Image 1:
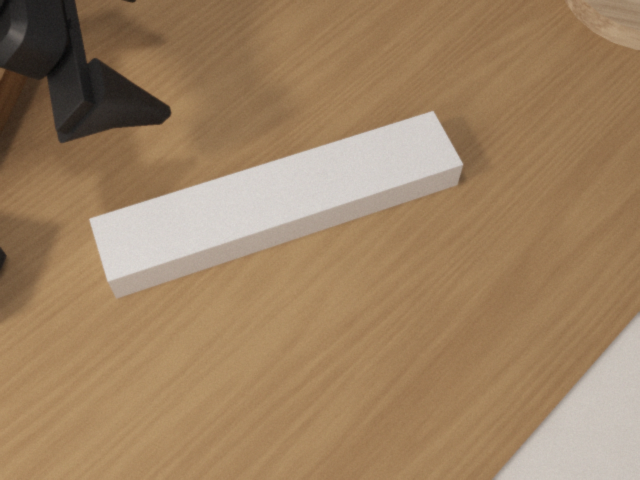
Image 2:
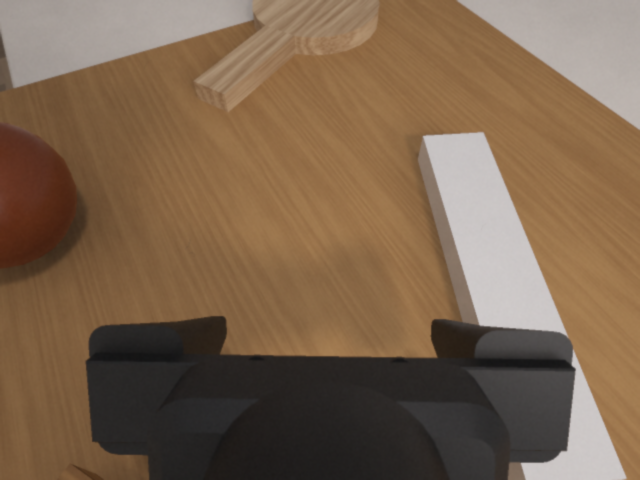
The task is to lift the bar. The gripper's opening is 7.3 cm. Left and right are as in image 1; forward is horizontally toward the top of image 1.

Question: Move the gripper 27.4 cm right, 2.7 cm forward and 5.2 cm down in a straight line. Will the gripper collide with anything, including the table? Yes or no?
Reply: Yes
